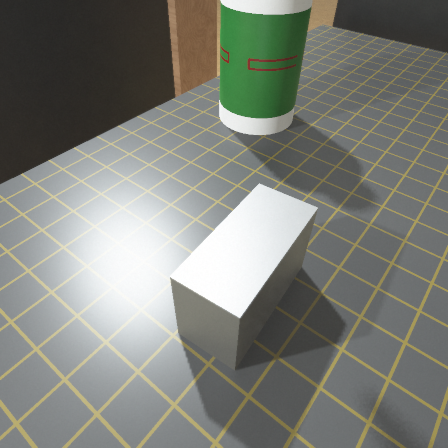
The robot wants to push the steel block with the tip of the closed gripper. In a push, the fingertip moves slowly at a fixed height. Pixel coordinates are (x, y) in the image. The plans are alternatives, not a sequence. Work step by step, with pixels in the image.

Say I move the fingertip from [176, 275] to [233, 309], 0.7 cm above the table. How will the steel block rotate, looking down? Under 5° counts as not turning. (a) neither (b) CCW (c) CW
Center of mass: [247, 270]
Looking along the push, its line passes 1.3 cm right of the center of mass.
Pushing on the right turns it counterclockwise.
Answer: b

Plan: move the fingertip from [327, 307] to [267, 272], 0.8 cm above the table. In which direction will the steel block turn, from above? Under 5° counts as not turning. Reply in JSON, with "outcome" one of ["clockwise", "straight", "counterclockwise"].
Center of mass: [247, 270]
Looking along the push, its line passes 1.6 cm right of the center of mass.
Pushing on the right turns it counterclockwise.
Answer: {"outcome": "counterclockwise"}

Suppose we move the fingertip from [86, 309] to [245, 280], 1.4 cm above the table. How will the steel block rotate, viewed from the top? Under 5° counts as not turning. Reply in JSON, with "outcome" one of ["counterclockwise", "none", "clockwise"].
Center of mass: [247, 270]
The line of the push goes through the center of mass.
The fingertip meets that side 47° from head-on, so it slides along it, and the force ends up right of the center of mass.
That turns it counterclockwise.
Answer: {"outcome": "counterclockwise"}

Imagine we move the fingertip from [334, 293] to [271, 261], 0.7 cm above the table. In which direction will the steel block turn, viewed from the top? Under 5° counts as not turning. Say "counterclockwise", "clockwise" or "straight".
Center of mass: [247, 270]
Looking along the push, its line passes 2.3 cm right of the center of mass.
Pushing on the right turns it counterclockwise.
Answer: counterclockwise

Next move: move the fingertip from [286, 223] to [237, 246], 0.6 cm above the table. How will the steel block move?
Center of mass: [247, 270]
Looking along the push, its line passes 2.7 cm right of the center of mass.
Pushing on the right turns it counterclockwise.
Answer: It slides, and turns counterclockwise by about 20° (seen from above).

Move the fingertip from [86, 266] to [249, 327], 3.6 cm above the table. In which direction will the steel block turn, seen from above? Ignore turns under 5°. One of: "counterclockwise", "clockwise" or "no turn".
Center of mass: [247, 270]
Looking along the push, its line passes 3.5 cm right of the center of mass.
Pushing on the right turns it counterclockwise.
Answer: counterclockwise
